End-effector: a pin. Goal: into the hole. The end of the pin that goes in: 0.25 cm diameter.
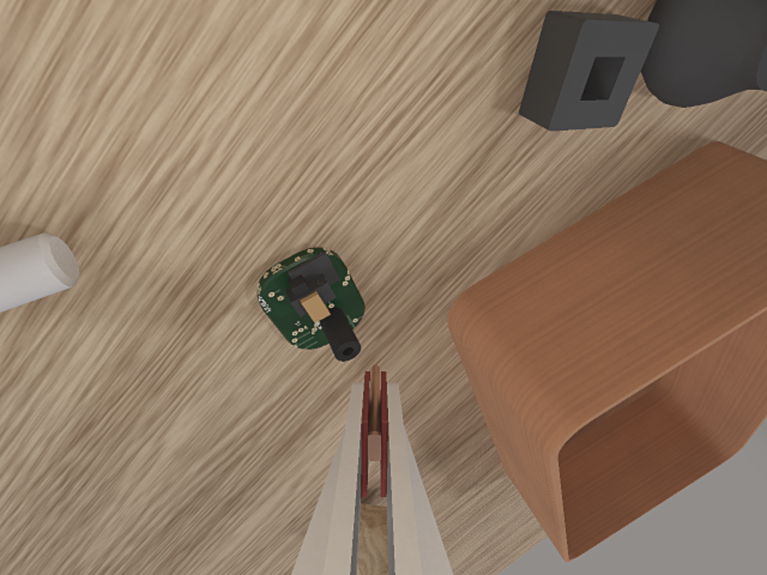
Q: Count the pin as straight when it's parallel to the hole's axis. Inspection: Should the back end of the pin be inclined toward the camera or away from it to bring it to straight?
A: The back end should be inclined 33° away from the camera.

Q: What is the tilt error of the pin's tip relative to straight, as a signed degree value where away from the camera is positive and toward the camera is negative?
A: +33°

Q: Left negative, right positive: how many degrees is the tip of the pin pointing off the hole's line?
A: 12°

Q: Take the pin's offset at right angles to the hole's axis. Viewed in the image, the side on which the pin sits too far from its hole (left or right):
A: Right

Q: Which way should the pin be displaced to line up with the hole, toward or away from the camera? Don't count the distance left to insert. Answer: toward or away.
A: toward
